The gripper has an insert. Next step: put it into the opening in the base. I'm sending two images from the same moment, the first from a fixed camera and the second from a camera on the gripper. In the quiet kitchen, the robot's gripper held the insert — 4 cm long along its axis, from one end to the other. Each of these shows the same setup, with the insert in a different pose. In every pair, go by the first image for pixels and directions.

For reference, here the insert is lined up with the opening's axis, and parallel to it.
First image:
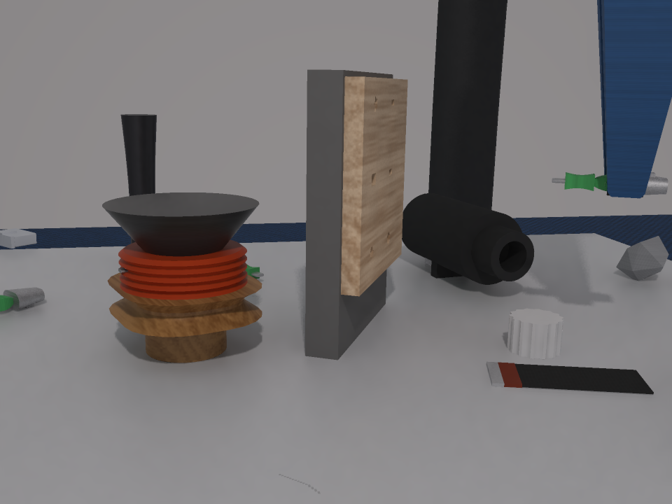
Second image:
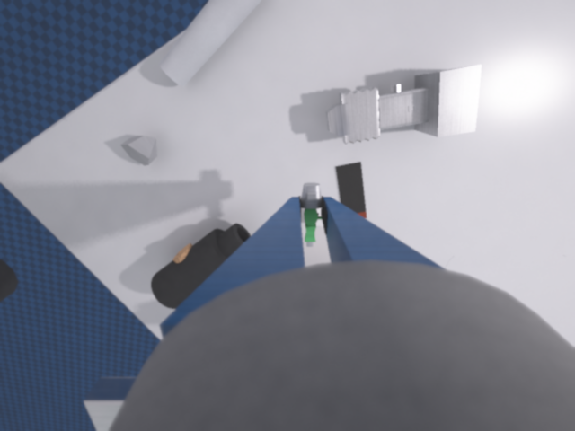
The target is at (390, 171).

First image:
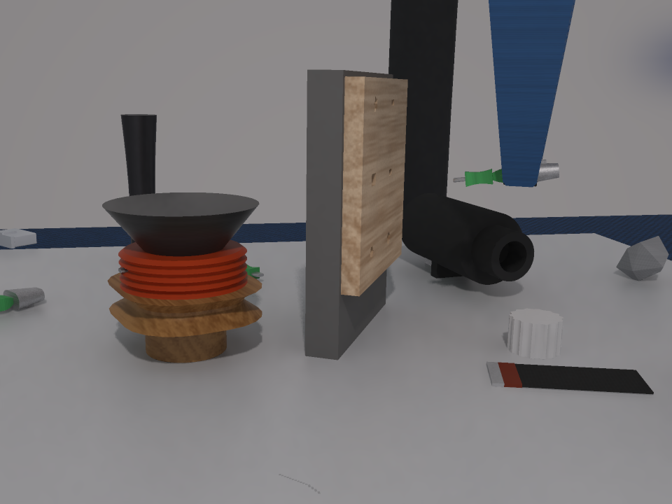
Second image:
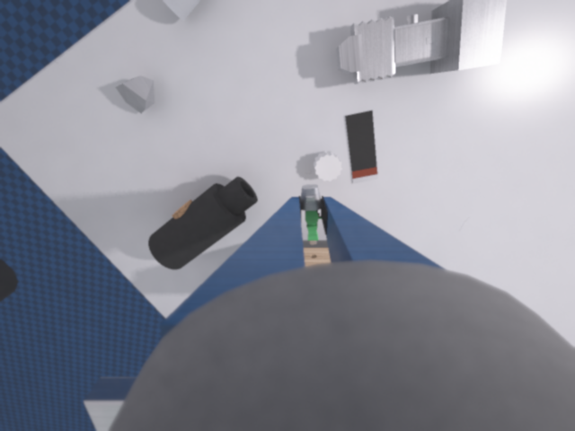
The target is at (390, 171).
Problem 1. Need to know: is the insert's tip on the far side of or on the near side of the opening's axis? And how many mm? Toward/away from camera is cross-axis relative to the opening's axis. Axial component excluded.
2.9 mm to the far side
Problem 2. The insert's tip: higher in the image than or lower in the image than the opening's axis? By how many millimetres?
2.0 mm lower

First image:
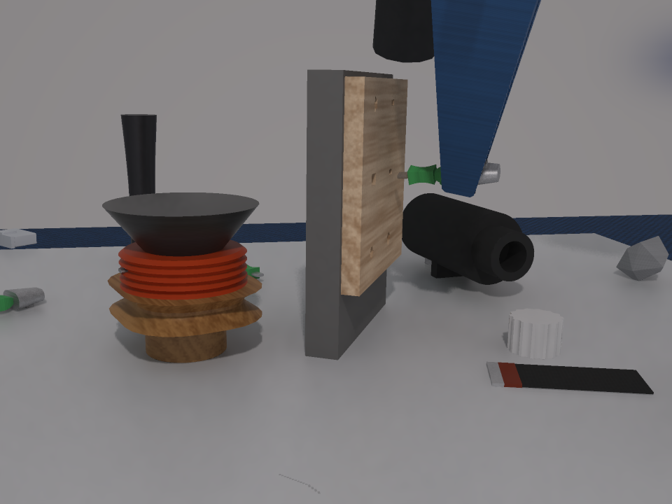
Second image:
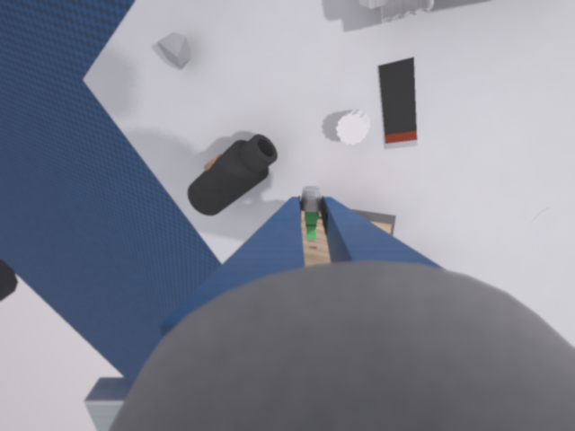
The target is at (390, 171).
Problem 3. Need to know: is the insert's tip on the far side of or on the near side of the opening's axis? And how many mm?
1.8 mm to the far side
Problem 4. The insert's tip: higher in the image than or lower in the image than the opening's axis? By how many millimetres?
1.2 mm lower

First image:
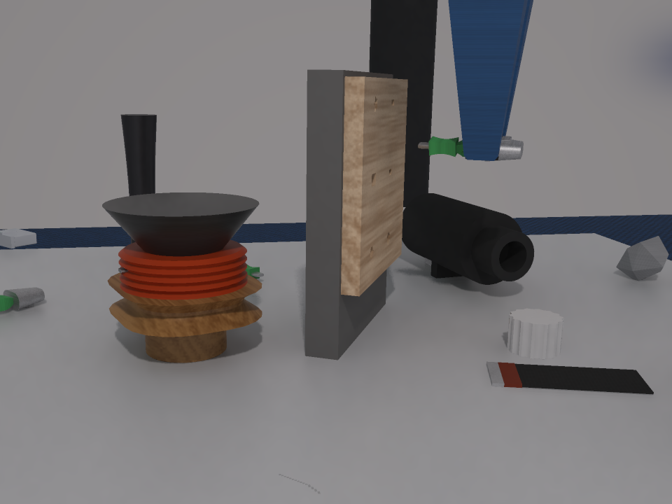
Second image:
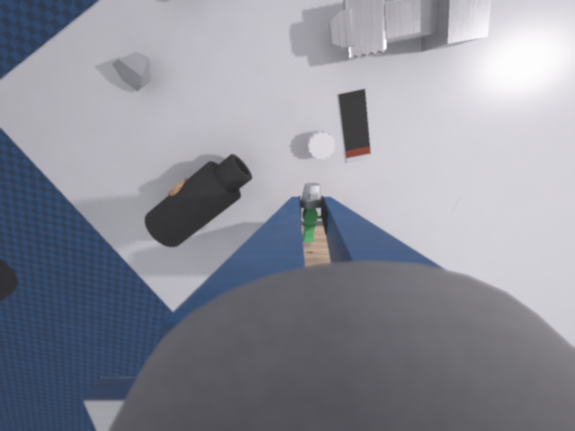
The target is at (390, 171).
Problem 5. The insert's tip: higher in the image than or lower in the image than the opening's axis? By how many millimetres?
11.2 mm higher

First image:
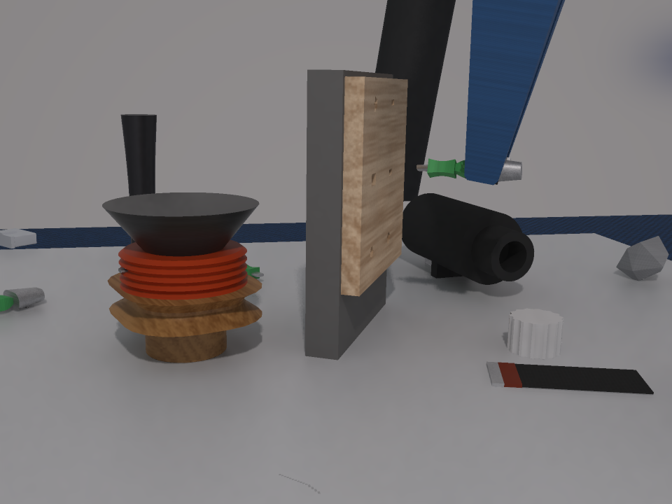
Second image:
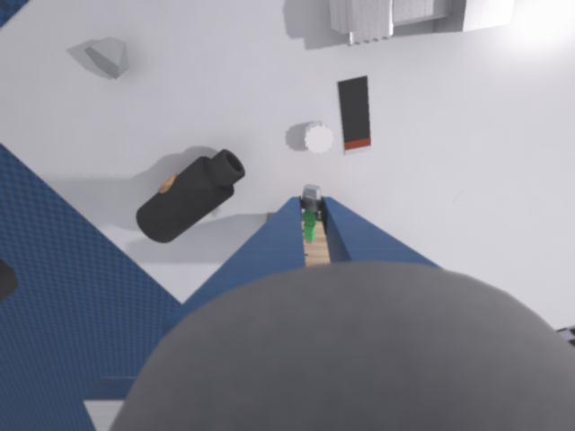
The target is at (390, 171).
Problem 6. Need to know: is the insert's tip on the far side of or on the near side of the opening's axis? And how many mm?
2.8 mm to the near side
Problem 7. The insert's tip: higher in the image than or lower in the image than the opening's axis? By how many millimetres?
2.1 mm higher

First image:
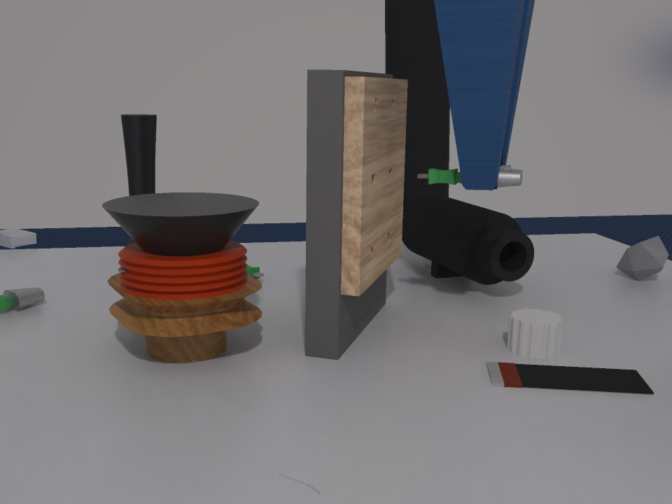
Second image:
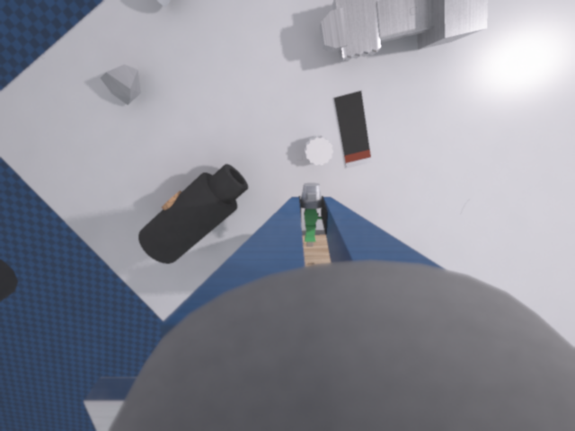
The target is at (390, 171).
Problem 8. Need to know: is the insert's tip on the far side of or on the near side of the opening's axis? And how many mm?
0.1 mm to the far side
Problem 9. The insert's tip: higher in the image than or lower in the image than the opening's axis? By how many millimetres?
1.1 mm lower
